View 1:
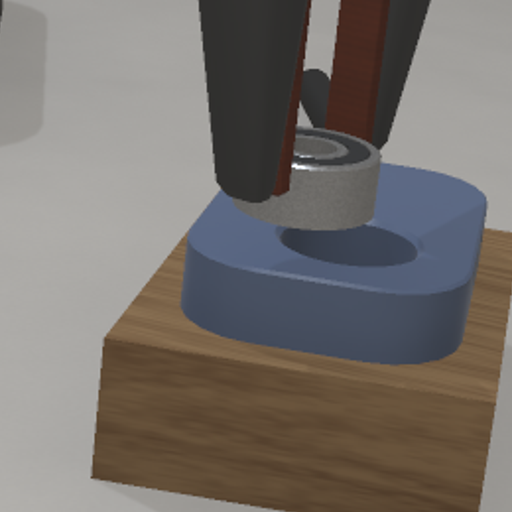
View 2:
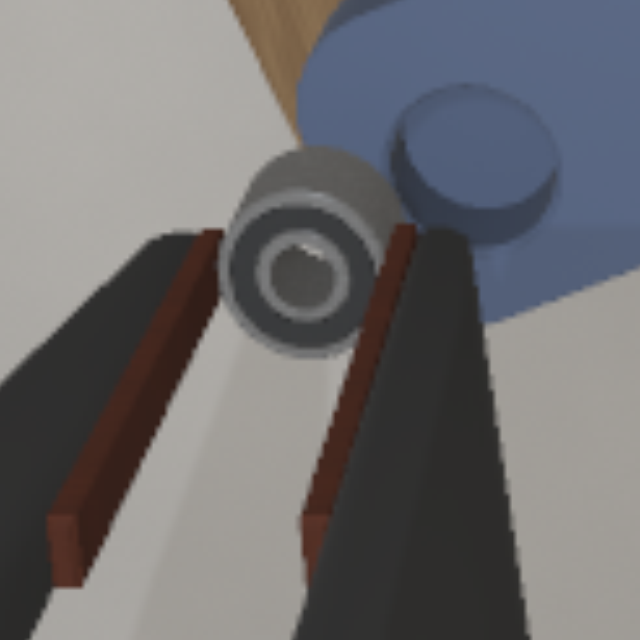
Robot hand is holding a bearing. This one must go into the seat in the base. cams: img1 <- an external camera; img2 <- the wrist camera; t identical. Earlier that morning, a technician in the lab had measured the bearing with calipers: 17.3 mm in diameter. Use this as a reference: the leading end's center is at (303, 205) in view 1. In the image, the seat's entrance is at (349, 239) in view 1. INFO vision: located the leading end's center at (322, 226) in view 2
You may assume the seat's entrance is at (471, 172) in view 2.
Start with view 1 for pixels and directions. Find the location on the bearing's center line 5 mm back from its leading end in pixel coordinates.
(308, 166)

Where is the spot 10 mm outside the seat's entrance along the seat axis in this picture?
(359, 166)

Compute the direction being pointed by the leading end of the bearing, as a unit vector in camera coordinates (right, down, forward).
[-0.14, 0.96, 0.25]

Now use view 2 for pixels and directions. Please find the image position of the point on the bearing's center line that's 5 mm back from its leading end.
(309, 259)

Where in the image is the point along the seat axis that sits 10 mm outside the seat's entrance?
(456, 233)

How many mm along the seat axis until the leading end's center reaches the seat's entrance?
8.1 mm

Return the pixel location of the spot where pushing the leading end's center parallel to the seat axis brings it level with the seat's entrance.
(342, 178)

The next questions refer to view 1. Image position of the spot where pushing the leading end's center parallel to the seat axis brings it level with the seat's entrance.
(295, 267)

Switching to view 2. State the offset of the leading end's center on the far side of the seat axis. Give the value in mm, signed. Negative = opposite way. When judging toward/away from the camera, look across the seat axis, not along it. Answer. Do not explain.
5.8

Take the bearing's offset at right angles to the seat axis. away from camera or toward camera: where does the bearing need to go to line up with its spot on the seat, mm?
toward camera, 5.8 mm

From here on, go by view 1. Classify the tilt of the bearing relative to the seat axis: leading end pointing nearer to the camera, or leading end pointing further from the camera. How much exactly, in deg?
0 degrees

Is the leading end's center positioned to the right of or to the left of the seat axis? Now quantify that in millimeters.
6.3 mm left

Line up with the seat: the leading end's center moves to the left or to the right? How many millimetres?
6.3 mm right
